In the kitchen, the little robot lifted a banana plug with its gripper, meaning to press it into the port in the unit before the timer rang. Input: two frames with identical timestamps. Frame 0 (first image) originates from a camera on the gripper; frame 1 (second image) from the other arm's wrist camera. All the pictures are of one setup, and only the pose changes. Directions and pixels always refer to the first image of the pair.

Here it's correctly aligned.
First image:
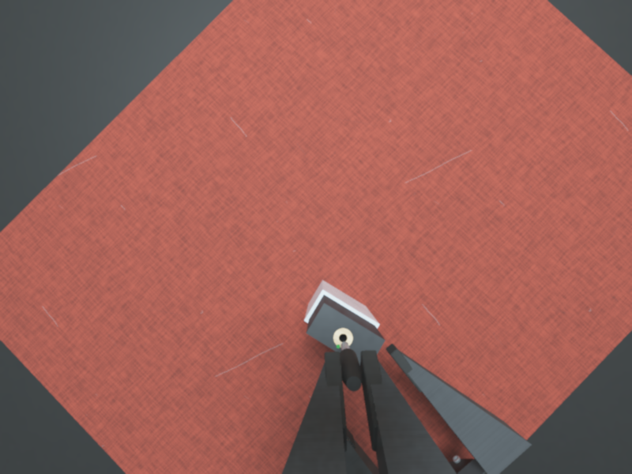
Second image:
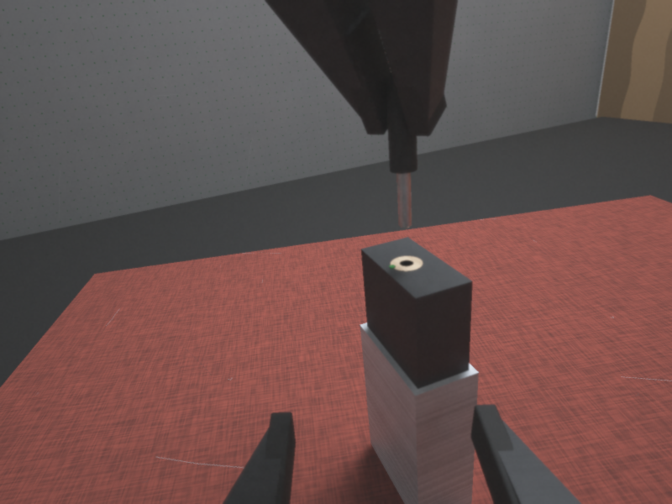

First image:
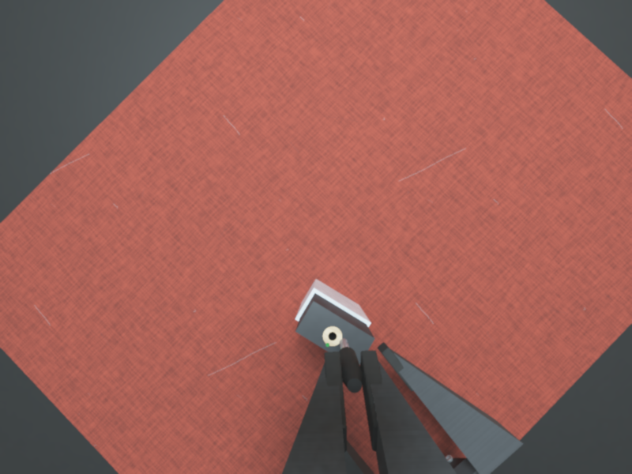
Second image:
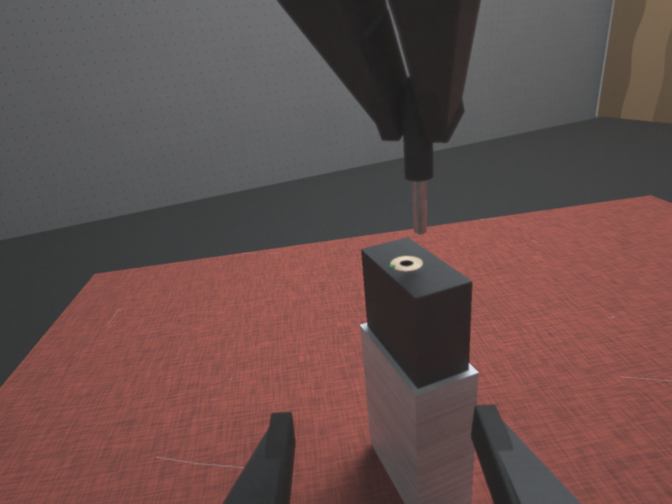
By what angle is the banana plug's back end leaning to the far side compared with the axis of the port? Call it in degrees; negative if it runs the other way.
3

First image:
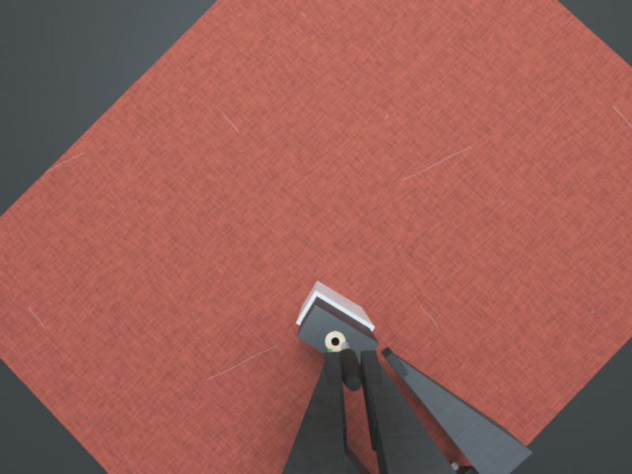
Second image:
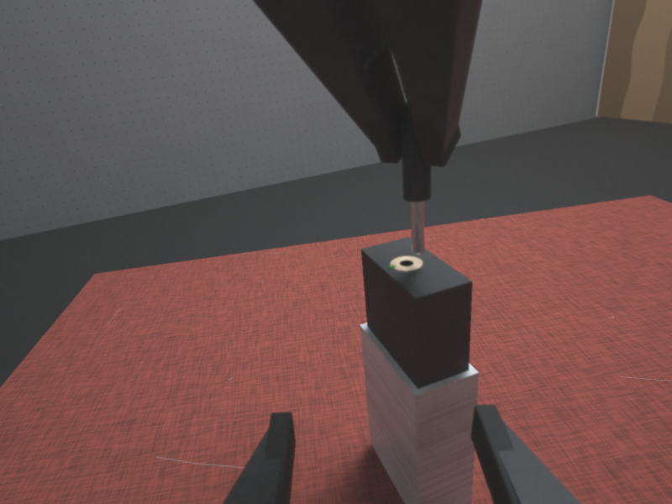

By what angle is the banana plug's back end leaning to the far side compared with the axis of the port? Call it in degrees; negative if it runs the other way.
0

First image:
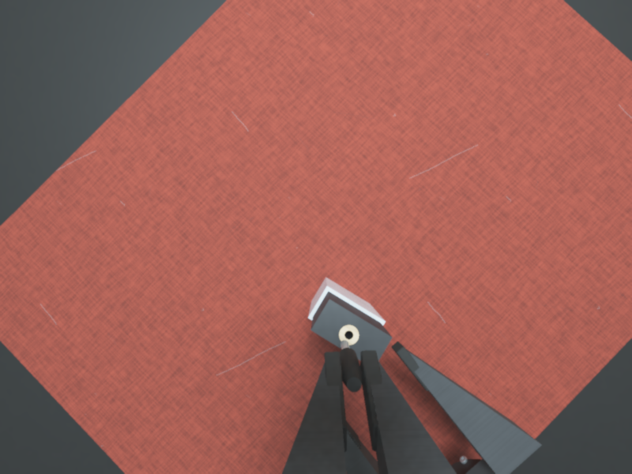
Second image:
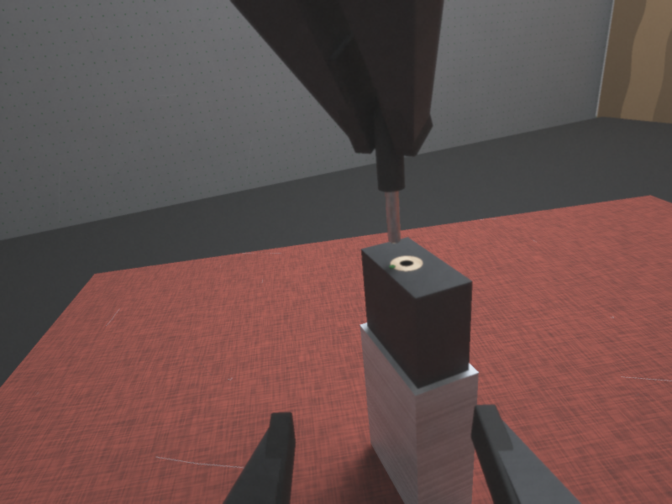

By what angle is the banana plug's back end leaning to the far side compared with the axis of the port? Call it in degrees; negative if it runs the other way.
1

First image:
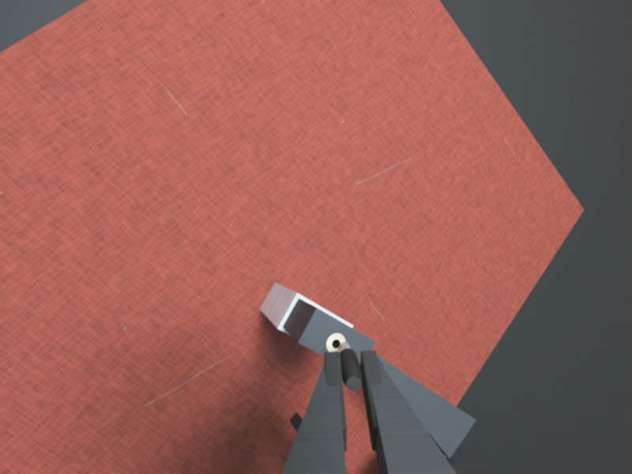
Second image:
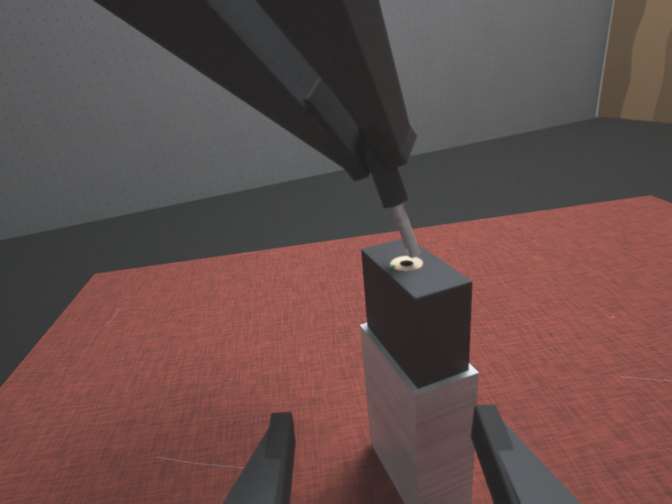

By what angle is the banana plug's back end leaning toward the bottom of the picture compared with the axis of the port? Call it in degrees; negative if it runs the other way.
0
